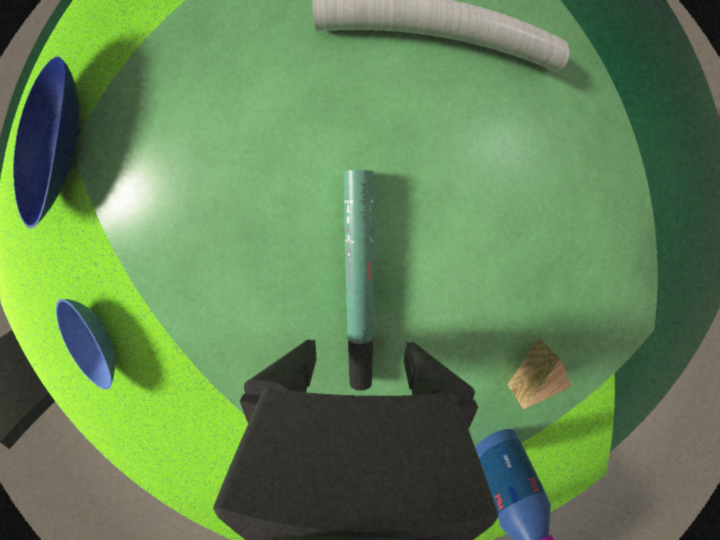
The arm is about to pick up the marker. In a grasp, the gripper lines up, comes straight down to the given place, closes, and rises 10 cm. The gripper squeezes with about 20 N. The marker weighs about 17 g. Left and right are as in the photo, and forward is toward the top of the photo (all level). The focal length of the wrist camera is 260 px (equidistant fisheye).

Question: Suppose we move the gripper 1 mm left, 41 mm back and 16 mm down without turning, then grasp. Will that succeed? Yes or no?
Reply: Yes

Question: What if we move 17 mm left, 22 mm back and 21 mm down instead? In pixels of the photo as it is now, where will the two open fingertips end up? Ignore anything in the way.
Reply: (300, 357) and (374, 360)
